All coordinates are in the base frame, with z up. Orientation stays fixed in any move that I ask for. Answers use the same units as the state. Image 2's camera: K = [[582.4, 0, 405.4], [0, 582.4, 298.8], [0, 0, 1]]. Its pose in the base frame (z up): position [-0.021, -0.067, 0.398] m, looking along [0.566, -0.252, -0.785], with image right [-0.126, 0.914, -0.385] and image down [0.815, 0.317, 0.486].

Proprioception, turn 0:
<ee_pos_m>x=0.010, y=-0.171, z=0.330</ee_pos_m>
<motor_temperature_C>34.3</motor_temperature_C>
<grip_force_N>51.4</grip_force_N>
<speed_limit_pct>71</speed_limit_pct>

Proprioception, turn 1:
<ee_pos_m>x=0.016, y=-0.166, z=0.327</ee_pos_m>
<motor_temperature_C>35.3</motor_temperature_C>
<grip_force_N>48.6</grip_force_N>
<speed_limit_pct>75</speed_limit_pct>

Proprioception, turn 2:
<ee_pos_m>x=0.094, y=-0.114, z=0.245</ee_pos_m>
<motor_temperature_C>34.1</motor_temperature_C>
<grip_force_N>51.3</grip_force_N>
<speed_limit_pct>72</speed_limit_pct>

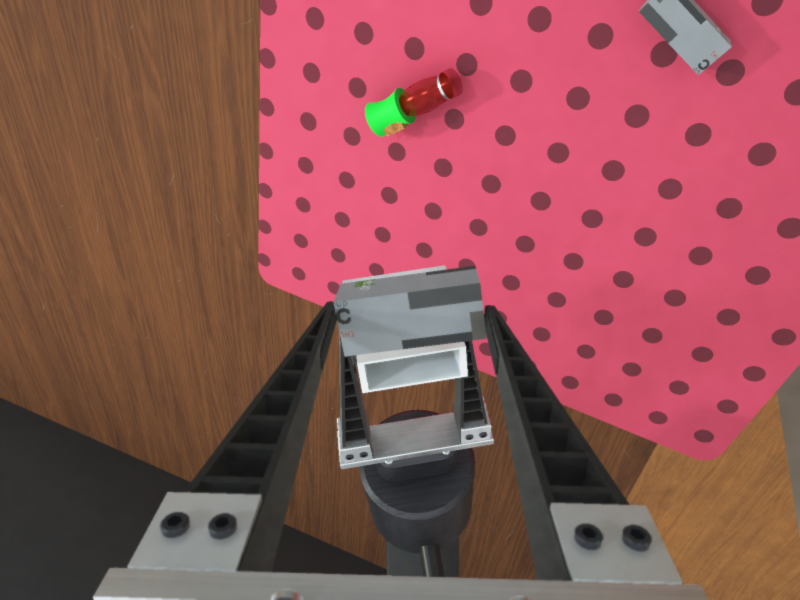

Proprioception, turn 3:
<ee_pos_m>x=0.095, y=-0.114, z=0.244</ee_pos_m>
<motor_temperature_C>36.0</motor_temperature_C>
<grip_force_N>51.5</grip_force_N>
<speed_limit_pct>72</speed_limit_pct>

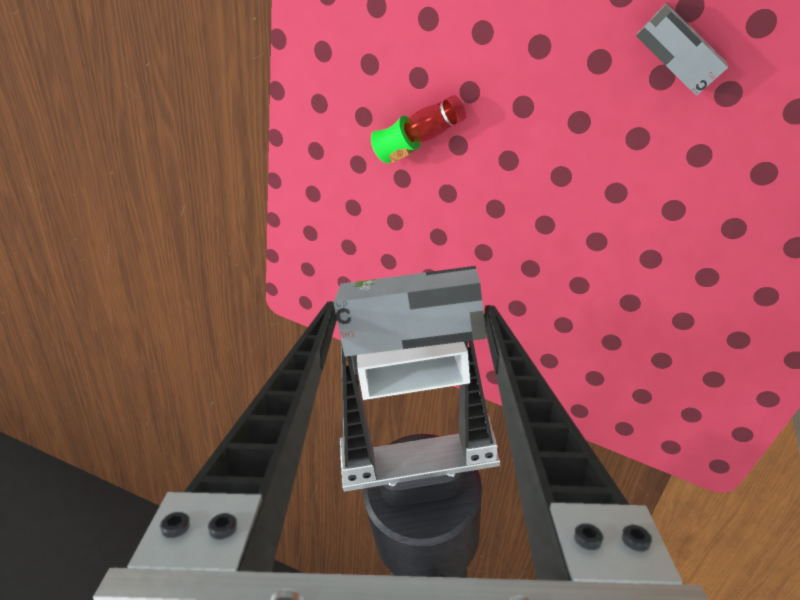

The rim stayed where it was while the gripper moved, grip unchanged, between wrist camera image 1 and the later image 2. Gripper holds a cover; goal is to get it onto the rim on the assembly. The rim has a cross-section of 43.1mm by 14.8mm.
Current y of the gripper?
-0.114 m
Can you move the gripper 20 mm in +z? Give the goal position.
x=0.095, y=-0.114, z=0.264
